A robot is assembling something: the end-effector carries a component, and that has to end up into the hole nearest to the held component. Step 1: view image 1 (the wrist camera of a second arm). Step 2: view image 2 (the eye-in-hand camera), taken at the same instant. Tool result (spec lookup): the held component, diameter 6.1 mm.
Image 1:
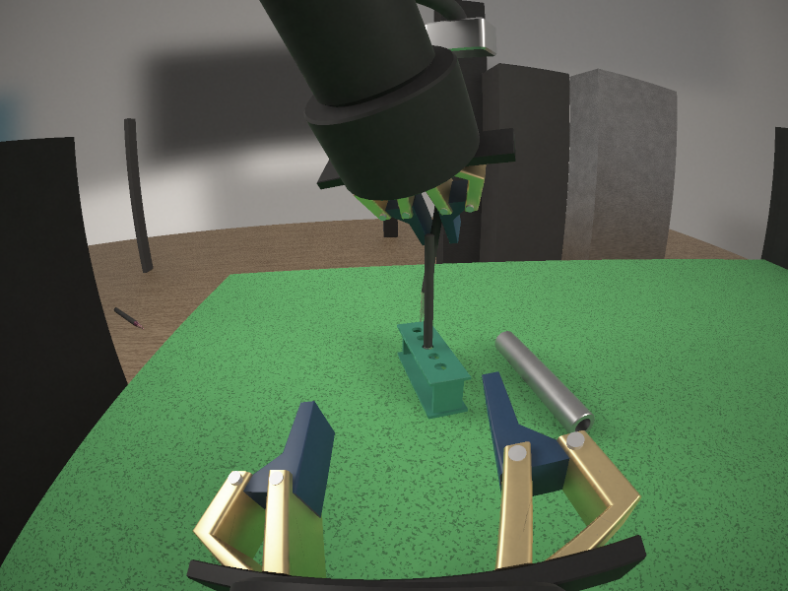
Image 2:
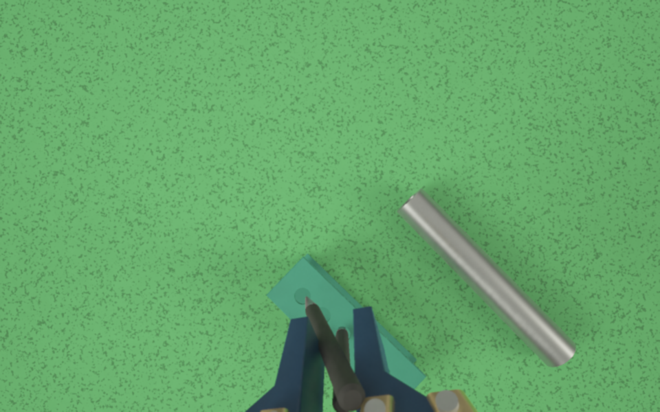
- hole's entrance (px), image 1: (417, 329)
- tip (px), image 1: (420, 321)
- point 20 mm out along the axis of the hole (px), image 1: (417, 304)
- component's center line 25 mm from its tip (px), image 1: (425, 292)
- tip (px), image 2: (306, 297)
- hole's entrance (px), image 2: (302, 296)
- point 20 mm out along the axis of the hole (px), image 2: (298, 303)
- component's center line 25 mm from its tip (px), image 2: (312, 310)
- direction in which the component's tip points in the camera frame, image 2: [-0.15, 0.01, 0.99]
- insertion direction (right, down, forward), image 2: [0.03, 0.06, 1.00]
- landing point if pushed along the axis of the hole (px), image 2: (307, 295)
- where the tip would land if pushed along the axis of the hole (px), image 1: (420, 330)

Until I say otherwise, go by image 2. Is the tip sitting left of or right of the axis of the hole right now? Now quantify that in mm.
3 mm right

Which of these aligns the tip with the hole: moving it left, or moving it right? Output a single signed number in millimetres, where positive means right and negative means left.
-3

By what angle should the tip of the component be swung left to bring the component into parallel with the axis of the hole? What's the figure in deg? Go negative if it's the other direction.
-11

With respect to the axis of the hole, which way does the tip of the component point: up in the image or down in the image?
up

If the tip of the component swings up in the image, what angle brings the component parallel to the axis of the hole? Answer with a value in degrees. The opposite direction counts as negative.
-3

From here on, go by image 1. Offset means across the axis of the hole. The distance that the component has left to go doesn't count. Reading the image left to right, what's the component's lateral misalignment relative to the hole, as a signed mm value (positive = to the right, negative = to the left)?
+3 mm
